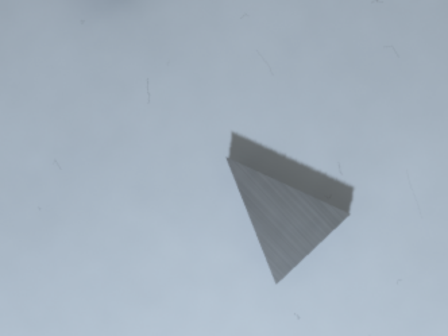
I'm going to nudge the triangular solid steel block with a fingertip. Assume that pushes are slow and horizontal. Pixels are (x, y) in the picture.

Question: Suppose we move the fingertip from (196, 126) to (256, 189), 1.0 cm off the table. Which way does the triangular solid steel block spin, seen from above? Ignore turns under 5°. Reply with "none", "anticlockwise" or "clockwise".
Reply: none
